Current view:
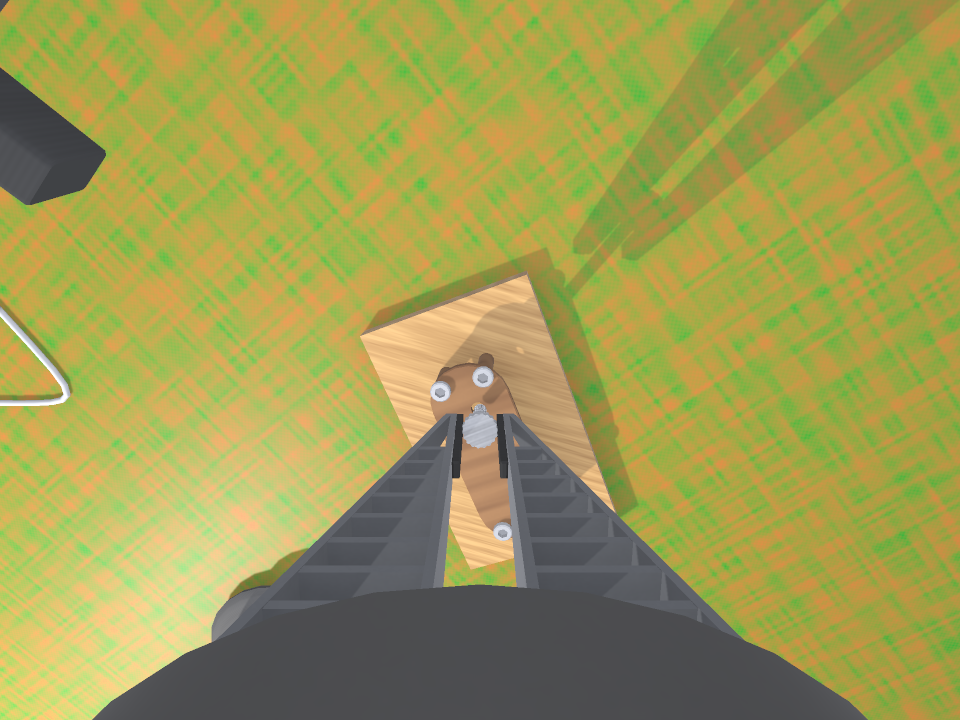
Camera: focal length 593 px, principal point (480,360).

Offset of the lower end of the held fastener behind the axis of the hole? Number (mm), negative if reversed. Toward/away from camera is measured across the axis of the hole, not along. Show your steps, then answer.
Tip at (480,410), hole at (477,408)
Gap along the axis ≈ 2.3 mm
Pushed straight in, it lands at (480,407)
Its miss has a component of 2.3 px toward the viewer
Scale that way ≈ 2.96 px/mm
Offset = 2.3 / 2.96 = 0.8 mm
=> -0.8

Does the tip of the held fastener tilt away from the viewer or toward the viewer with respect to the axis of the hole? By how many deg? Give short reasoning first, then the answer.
Tip at (480,410)
20 mm back along its center line: (480,428)
If it were straight, that would be at (474,441)
The difference has a component of 13.0 px toward the viewer
At about 3.3 px/mm, that's 13.0 / 3.3 = 3.9 mm
Its back end leans asin(3.9 / 20) = 11° that way, so its tip points away from the viewer
=> away, 11 degrees

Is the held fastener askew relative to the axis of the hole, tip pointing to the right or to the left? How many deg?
left, 2 degrees

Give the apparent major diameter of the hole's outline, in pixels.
14 px

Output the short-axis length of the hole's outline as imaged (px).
13 px

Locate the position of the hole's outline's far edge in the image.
(476,414)

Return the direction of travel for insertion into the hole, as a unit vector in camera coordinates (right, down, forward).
[0.08, -0.34, 0.94]

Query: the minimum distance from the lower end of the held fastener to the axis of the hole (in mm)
1.1 mm
